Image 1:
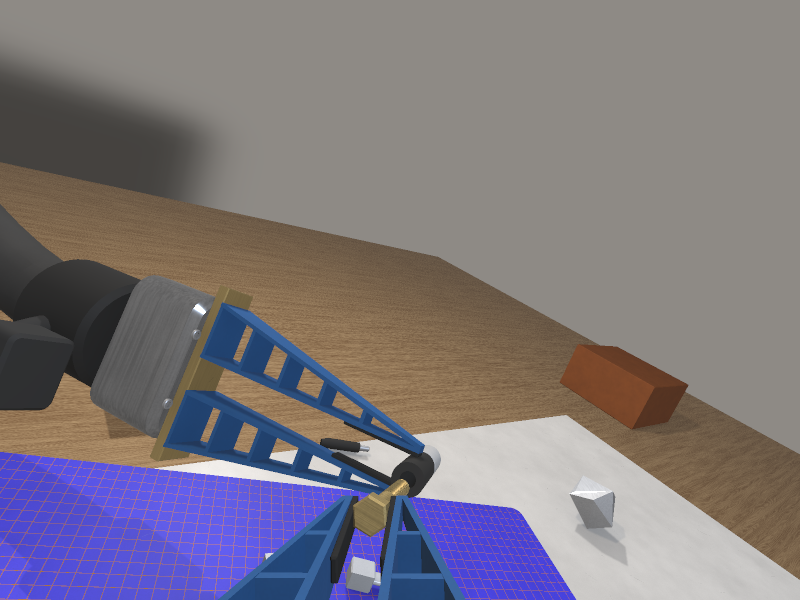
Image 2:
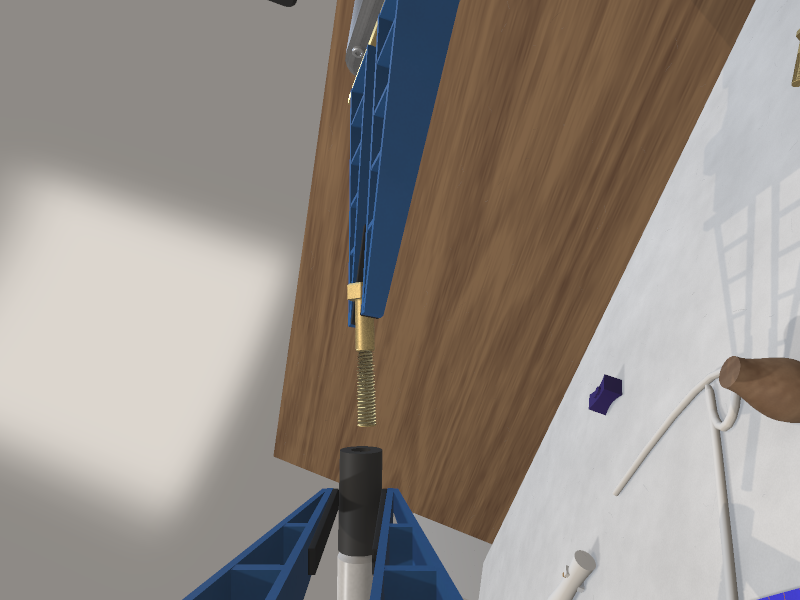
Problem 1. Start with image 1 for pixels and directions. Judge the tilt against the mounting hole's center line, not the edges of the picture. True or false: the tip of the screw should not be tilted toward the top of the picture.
False

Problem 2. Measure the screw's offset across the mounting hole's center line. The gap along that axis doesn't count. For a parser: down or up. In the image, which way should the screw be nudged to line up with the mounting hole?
up

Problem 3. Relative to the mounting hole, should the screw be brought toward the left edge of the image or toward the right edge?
It should be brought toward the right edge.
